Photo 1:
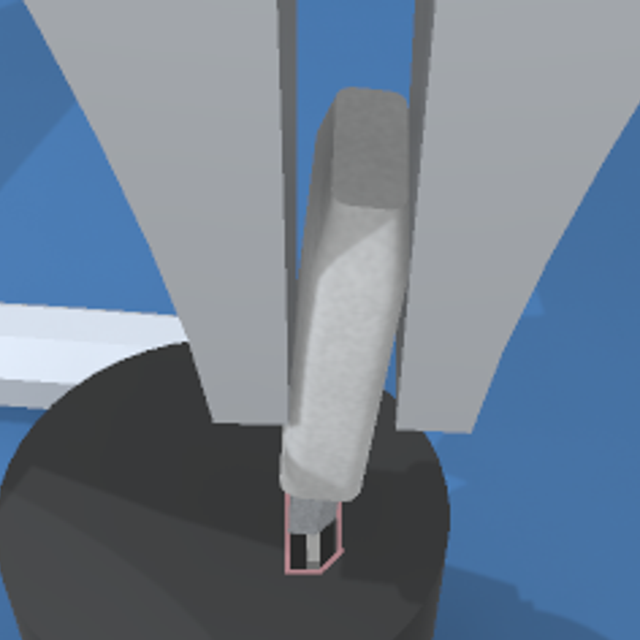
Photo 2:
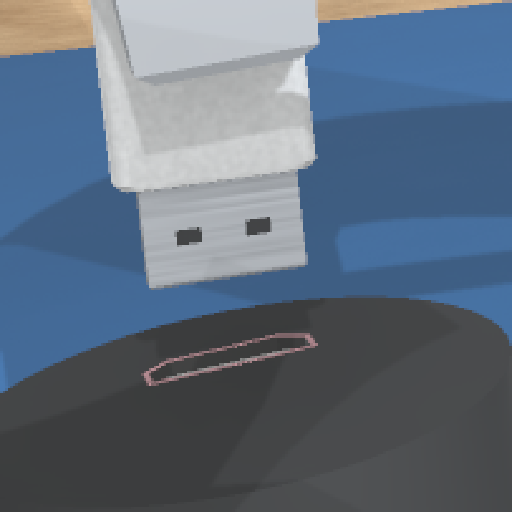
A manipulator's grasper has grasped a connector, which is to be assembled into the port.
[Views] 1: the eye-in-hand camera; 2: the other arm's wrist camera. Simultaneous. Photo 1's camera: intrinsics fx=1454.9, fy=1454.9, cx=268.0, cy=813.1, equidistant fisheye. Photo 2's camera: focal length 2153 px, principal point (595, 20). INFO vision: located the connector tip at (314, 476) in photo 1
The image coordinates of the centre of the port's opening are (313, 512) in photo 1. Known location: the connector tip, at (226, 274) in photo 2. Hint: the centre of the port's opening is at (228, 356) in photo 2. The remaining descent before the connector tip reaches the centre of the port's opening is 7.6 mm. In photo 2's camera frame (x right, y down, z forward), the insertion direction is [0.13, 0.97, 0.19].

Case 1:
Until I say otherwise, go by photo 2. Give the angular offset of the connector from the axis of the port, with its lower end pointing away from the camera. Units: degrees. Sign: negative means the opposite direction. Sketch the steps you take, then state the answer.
Lower end at (226, 274)
10 mm back along its center line: (213, 164)
If it were straight, that would be at (207, 167)
The difference has a component of 2.3 px away from the camera
At about 2.51 px/mm, that's 2.3 / 2.51 = 0.9 mm
Its top leans asin(0.9 / 10) = 5° that way, so its lower end points towards the camera
So: -5
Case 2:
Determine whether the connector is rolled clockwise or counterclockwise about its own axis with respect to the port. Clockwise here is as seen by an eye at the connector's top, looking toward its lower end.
Clockwise
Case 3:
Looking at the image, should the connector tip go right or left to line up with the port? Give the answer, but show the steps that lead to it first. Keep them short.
Lower end at (226, 274), port at (228, 356)
Gap along the axis ≈ 7.6 mm
Pushed straight in, it lands at (240, 353)
Its miss has a component of 11.8 px right
Scale that way ≈ 11.25 px/mm
Offset = 11.8 / 11.25 = 1.0 mm
So: Left
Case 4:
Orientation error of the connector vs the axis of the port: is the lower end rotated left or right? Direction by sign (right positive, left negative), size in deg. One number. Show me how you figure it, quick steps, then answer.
Lower end at (226, 274)
10 mm back along its center line: (213, 164)
If it were straight, that would be at (207, 167)
The difference has a component of 6.1 px right
At about 11.39 px/mm, that's 6.1 / 11.39 = 0.5 mm
Its top leans asin(0.5 / 10) = 3° that way, so its lower end points left
So: -3
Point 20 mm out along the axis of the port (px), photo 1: (314, 386)
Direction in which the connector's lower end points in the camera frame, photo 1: [-0.07, 0.34, 0.94]
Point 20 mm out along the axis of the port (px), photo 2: (191, 143)
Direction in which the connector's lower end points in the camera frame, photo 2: [0.10, 0.99, 0.09]
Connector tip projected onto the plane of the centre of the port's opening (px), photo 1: (313, 520)
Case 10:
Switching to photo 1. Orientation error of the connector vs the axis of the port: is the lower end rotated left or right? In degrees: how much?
Left, 5 degrees
